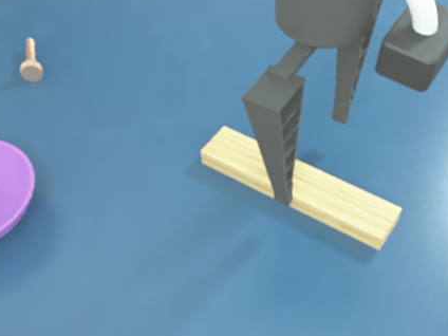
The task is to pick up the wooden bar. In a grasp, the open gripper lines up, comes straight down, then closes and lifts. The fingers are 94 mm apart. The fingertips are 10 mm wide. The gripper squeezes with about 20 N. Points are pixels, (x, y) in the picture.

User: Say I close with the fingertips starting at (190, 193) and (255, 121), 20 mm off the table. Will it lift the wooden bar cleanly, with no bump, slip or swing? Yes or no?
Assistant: No
